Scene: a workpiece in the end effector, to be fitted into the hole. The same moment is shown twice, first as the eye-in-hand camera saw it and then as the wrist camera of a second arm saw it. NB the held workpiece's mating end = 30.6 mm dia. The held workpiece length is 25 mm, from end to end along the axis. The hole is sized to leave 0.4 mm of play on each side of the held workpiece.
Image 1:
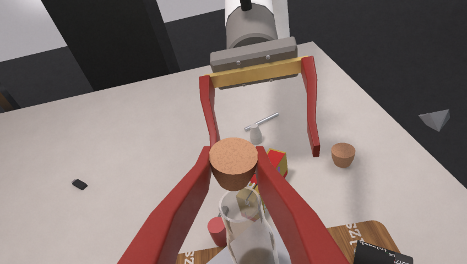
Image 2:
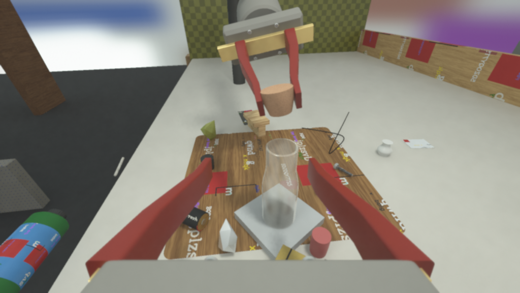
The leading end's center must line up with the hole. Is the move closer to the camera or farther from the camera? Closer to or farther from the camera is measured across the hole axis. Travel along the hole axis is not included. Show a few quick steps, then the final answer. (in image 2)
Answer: Image 2: leading end at (280, 112), hole at (282, 146)
Image 1: leading end at (233, 177), hole at (239, 203)
Let g be the gap along the axis, d the offset away from image 2's camera, and s the offset to the right in image 2
s ≈ -3.1 mm
In image 2 it looks 34.7 mm out along the axis: 0.83 g + 0.56 d = 34.7
In image 1 it looks 18.5 mm out along the axis: 0.62 g - 0.74 d + 0.27 s = 18.5
Solving: g = 38.0 mm, d = 5.7 mm
Final answer: Closer
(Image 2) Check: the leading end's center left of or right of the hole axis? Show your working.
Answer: Leading end at (280, 112), hole at (282, 146)
Gap along the axis ≈ 38.1 mm
Pushed straight in, it lands at (279, 143)
Its miss has a component of 2.8 px left
Scale that way ≈ 0.9 px/mm
Offset = 2.8 / 0.9 = 3.1 mm
Final answer: Left
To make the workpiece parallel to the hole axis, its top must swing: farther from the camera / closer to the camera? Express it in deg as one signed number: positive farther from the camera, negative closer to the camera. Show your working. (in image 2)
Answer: If it were straight, the workpiece would be seen about 65° from end-on
It's seen about 70° from end-on
Its top leans 70 - 65 = 5° farther from the camera, so its leading end points closer to the camera
Final answer: -5
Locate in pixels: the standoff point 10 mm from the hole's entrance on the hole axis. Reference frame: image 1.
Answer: (237, 195)
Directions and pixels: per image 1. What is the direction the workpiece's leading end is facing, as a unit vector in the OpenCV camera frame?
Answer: [0.00, 0.72, 0.69]
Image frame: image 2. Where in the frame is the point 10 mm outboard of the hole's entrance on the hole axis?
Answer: (282, 138)
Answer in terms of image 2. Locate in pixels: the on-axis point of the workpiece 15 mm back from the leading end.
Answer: (278, 98)
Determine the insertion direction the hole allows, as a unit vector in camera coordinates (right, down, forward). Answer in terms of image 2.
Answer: [0.02, 0.83, 0.56]
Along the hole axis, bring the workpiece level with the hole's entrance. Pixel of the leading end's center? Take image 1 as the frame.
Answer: (242, 208)
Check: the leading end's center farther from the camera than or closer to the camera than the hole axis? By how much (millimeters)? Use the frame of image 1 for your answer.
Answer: 6.3 mm closer
